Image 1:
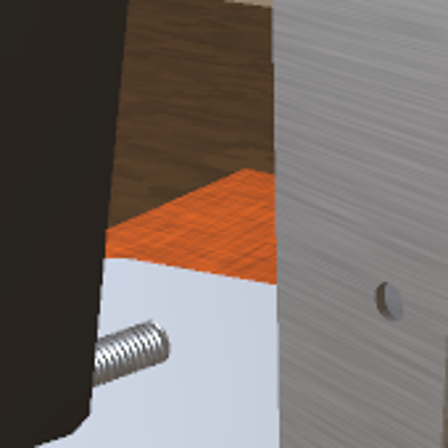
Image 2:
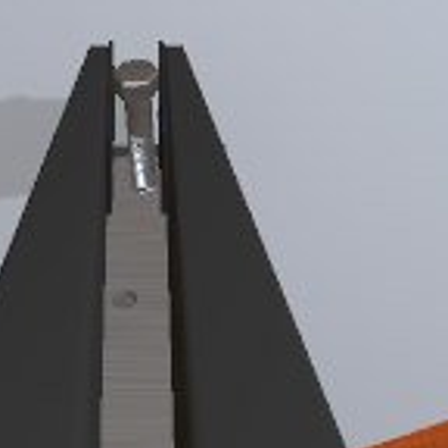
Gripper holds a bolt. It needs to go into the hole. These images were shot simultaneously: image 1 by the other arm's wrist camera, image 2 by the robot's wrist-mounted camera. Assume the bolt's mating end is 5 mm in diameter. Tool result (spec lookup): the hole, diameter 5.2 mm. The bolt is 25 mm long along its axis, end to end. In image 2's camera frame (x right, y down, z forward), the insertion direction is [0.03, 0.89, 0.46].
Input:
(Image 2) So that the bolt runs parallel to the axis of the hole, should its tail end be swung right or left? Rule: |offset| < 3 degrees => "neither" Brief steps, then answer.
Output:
Tip at (144, 184)
20 mm back along its center line: (137, 94)
If it were straight, that would be at (142, 94)
The difference has a component of 4.6 px left
At about 5.64 px/mm, that's 4.6 / 5.64 = 0.8 mm
Its tail end leans asin(0.8 / 20) = 2° that way, so its tip points right
So: neither
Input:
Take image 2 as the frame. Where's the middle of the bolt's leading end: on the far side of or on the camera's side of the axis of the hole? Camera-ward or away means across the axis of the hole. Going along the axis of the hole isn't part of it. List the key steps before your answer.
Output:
Image 2: tip at (144, 184), hole at (124, 299)
Image 1: tip at (157, 340), hole at (389, 302)
Let g be the gap along the axis, d the offset away from image 2's camera, and s the offset to the right in image 2
s ≈ 4.8 mm
In image 2 it looks 20.1 mm out along the axis: 0.72 g + 0.7 d - 0.01 s = 20.1
In image 1 it looks -4.6 mm across the axis (down is positive): 0.87 d - 0.49 s = -4.6
Solving: g = 30.5 mm, d = -2.6 mm
So: Camera's side
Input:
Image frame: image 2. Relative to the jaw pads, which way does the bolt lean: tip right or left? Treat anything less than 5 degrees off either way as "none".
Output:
none
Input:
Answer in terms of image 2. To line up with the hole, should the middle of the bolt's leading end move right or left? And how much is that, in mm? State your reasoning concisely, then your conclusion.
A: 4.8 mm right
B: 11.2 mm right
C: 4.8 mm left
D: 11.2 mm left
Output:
Tip at (144, 184), hole at (124, 299)
Gap along the axis ≈ 30.6 mm
Pushed straight in, it lands at (148, 308)
Its miss has a component of 24.3 px right
Scale that way ≈ 5.03 px/mm
Offset = 24.3 / 5.03 = 4.8 mm
So: C
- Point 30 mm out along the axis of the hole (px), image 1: (188, 374)
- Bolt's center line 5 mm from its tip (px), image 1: (119, 354)
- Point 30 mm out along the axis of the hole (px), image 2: (118, 179)
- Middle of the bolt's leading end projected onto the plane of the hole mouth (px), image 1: (363, 273)
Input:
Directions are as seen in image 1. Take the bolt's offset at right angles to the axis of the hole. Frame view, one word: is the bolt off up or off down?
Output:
up
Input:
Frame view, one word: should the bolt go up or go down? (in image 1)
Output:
down
